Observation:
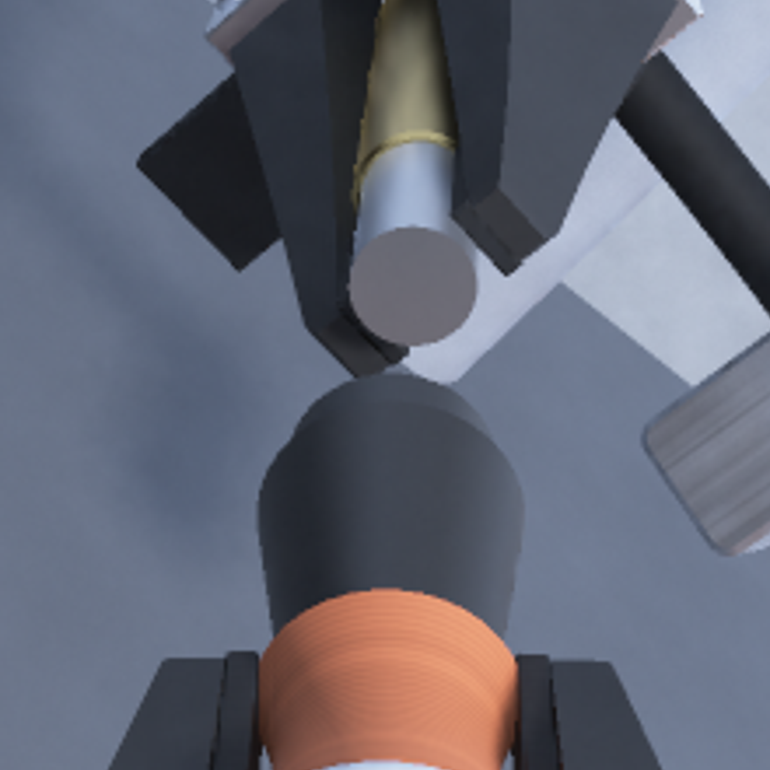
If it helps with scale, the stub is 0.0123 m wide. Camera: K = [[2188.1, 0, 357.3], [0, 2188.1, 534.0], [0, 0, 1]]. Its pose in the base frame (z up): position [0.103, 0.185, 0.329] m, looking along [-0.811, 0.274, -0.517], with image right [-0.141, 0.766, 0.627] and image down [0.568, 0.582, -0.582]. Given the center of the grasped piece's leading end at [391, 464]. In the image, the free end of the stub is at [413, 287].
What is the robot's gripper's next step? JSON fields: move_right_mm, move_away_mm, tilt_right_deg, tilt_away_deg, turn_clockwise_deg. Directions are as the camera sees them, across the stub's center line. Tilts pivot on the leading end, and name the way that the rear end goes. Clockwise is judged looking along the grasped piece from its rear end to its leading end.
{"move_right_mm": 0.7, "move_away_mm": -3.0, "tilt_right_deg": -2, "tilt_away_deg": -3, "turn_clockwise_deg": 0}
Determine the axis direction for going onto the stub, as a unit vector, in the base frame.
[-0.99, 0.00, -0.14]
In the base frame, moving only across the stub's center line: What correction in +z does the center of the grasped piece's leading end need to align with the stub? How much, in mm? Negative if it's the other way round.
2.8
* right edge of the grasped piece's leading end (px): [496, 471]
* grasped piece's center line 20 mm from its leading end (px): [389, 597]
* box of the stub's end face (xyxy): [349, 226, 477, 346]
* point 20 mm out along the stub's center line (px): [406, 373]
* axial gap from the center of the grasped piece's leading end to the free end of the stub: 31.9 mm
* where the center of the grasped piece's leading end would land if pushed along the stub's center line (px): [403, 315]
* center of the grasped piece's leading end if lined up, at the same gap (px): [402, 432]
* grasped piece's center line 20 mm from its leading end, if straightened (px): [382, 583]
